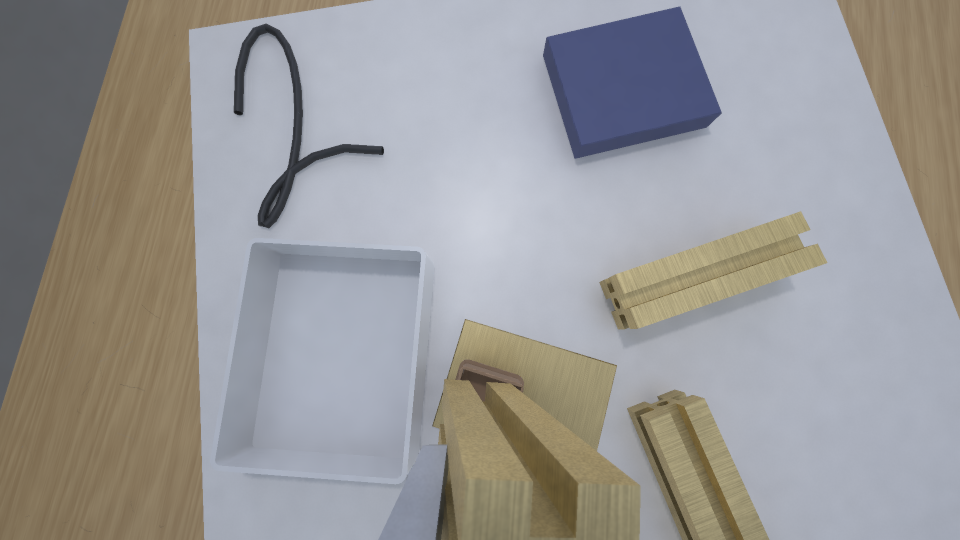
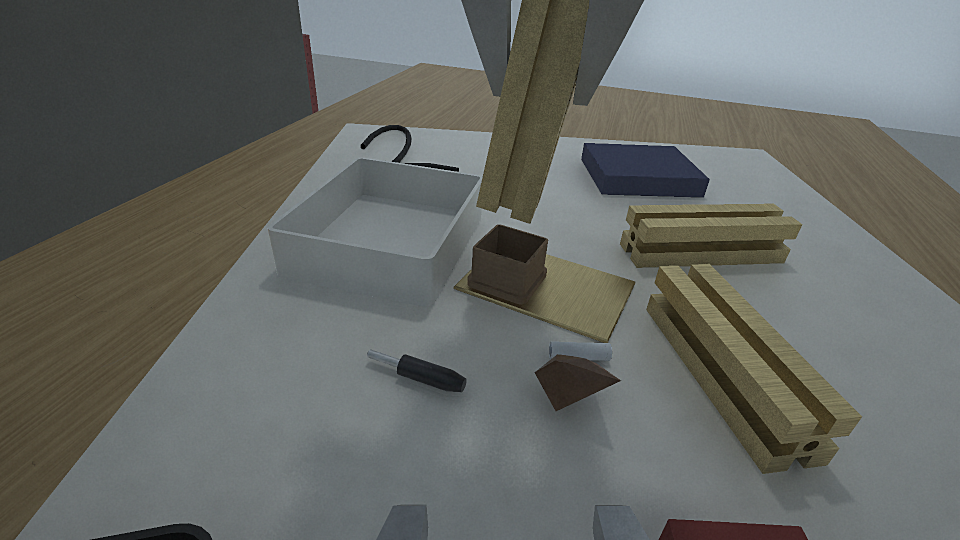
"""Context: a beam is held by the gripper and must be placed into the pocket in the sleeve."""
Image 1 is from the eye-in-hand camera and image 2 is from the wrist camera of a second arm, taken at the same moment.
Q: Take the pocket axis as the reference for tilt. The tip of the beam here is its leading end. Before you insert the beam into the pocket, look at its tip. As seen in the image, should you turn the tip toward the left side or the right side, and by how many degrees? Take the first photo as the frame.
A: The right side, 9 degrees
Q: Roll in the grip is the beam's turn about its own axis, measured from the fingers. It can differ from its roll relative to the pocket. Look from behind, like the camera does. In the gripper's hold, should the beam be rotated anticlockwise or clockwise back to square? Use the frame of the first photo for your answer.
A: It should be rotated anticlockwise by 5 degrees.
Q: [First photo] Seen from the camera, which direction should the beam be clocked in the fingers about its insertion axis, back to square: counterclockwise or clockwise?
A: counterclockwise
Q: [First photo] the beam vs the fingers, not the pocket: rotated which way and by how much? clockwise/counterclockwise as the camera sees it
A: clockwise, 5°
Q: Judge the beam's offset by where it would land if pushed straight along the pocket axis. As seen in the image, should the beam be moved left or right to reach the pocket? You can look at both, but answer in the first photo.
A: Right
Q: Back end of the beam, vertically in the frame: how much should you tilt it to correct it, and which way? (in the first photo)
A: 2°, up
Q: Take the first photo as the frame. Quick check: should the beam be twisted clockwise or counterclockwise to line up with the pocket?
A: clockwise
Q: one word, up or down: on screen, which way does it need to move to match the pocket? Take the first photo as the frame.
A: down
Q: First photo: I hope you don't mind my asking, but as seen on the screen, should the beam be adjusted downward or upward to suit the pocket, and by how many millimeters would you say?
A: Downward, 1 mm
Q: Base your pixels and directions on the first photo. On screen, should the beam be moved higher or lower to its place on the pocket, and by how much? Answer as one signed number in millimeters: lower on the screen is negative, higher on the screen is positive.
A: -1 mm
